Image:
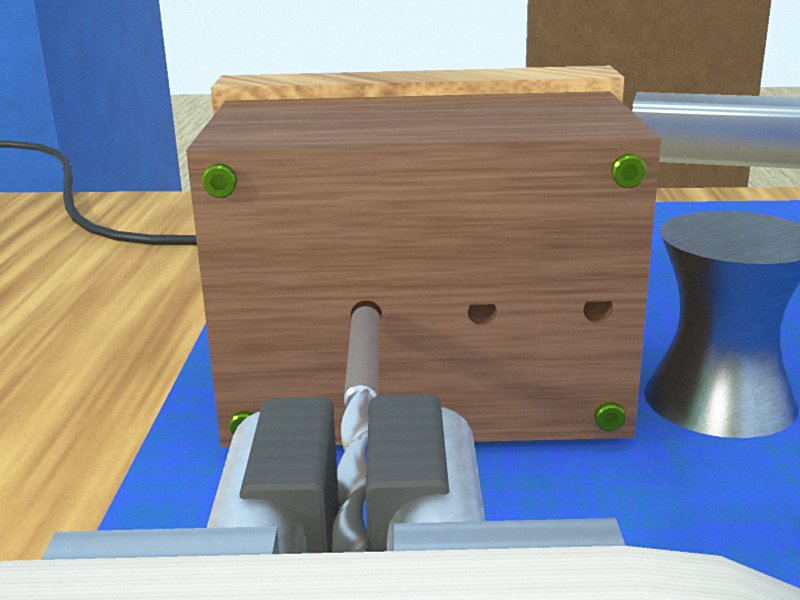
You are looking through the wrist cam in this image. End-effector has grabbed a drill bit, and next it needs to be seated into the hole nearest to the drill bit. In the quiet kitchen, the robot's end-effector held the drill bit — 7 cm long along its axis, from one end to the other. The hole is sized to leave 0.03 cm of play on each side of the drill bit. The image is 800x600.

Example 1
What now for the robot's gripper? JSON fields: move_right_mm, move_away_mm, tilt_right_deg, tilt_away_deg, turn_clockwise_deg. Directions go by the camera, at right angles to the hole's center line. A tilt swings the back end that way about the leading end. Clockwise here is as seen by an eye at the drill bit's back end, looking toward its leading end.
{"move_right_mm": 0.0, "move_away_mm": 0.3, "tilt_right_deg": 0, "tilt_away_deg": 0, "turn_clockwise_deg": 0}

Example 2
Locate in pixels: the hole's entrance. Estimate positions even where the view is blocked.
(366, 314)

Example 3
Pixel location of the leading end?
(365, 318)

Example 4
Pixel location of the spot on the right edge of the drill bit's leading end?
(377, 318)

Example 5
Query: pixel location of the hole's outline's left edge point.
(350, 313)

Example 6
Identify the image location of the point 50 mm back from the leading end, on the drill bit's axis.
(356, 468)

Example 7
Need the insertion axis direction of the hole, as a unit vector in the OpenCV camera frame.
[-0.01, -0.40, 0.92]

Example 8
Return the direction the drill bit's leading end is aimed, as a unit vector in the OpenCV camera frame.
[-0.01, -0.40, 0.92]

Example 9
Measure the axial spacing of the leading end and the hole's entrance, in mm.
2.3 mm

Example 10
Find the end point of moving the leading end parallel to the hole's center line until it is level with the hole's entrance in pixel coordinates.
(366, 313)

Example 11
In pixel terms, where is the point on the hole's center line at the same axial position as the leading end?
(366, 319)
